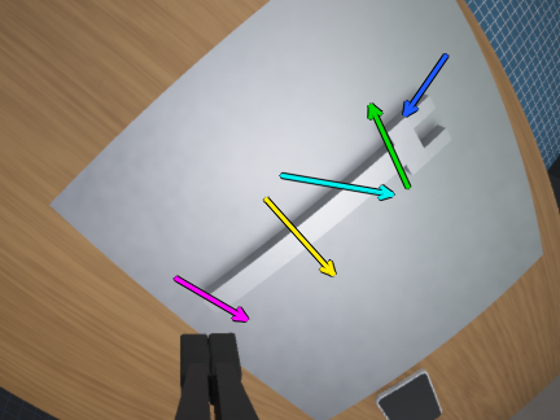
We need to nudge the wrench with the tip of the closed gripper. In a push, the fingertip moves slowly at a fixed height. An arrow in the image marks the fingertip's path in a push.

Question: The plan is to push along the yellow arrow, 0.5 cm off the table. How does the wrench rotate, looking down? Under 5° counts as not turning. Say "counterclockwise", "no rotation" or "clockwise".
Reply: counterclockwise
